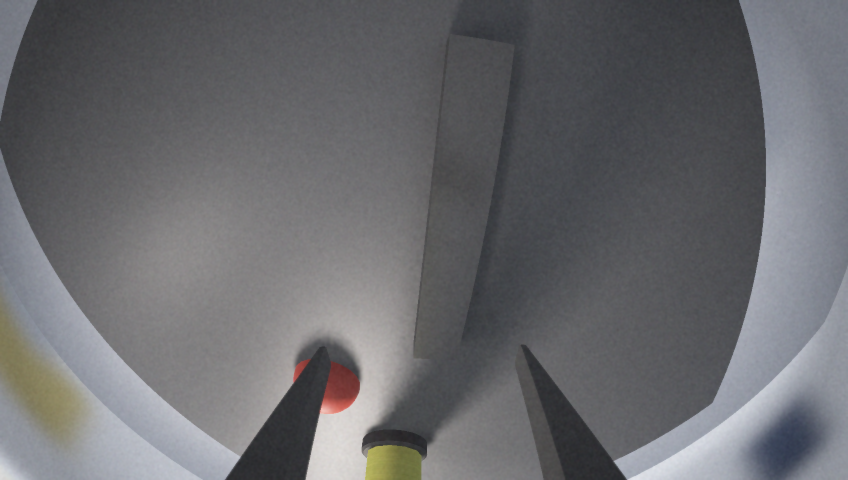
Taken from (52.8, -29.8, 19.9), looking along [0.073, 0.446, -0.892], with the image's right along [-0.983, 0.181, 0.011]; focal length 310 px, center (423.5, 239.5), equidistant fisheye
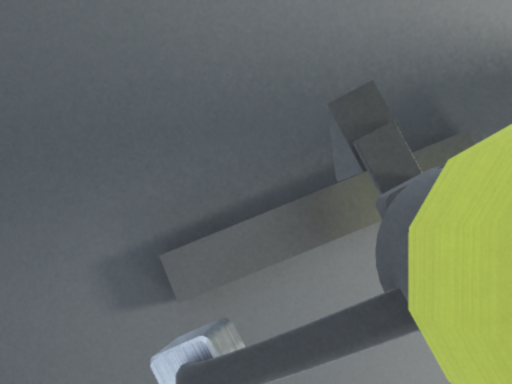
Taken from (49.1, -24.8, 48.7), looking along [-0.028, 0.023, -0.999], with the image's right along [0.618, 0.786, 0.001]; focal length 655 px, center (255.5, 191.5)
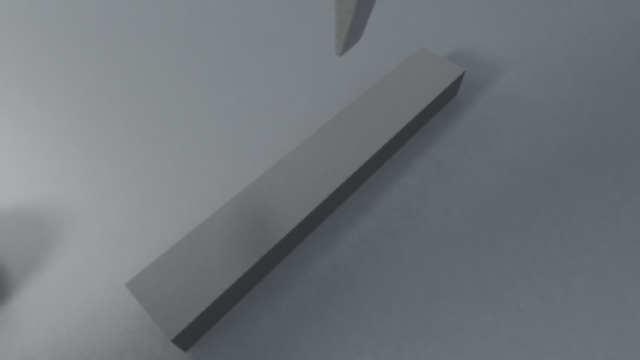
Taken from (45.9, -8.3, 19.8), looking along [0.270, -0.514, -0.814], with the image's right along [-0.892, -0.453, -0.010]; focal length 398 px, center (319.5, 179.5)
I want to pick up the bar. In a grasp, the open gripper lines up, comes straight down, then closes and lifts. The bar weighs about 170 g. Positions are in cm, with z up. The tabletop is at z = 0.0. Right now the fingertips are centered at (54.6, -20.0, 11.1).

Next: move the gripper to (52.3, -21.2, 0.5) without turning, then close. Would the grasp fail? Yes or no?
No
